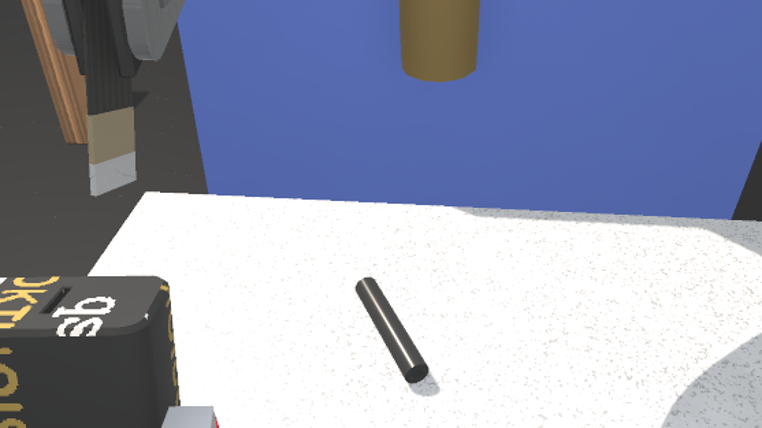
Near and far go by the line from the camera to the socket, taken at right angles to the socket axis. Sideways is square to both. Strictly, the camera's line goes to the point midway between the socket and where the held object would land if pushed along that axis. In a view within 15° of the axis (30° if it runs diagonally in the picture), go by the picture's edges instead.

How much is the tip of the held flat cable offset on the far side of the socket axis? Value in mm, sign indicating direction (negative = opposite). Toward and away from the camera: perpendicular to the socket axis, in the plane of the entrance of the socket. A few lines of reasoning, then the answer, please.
Tip at (114, 187), socket at (56, 299)
Gap along the axis ≈ 21.9 mm
Pushed straight in, it lands at (132, 336)
Its miss has a component of 50.1 px toward the camera
Scale that way ≈ 2.97 px/mm
Offset = 50.1 / 2.97 = 16.9 mm
Answer: -16.9
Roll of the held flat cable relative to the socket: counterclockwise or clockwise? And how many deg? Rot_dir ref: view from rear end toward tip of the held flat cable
Clockwise, 18 deg
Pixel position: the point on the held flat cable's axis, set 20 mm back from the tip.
(107, 28)
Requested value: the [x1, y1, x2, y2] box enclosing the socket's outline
[40, 287, 71, 312]
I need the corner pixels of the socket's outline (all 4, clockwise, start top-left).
(63, 287), (71, 287), (49, 312), (40, 312)
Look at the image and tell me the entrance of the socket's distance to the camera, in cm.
11.1 cm
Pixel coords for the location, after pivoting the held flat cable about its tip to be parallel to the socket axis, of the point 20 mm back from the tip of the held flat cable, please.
(95, 28)
